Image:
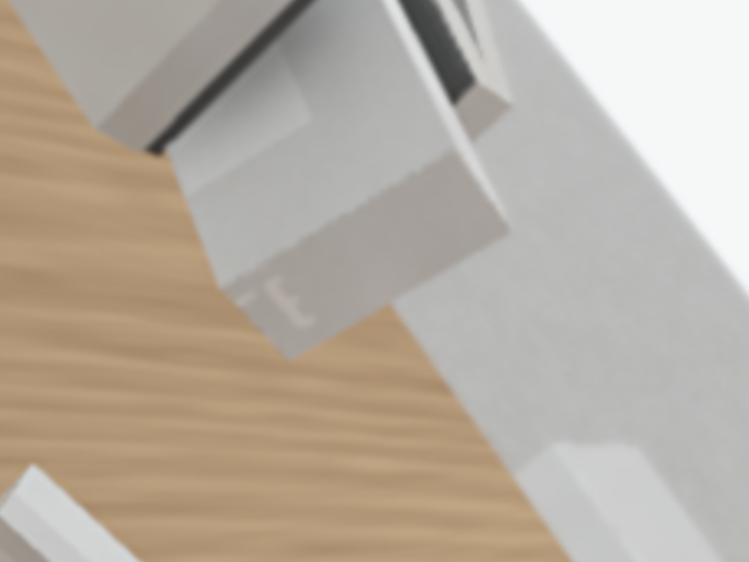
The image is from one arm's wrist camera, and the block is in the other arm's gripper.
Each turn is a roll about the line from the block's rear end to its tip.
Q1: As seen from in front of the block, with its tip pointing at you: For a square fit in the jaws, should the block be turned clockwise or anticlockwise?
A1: anticlockwise
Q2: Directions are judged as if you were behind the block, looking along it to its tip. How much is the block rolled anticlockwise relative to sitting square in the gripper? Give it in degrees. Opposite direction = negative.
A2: 18
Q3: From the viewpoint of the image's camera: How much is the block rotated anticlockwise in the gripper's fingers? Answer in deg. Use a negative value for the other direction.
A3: -18
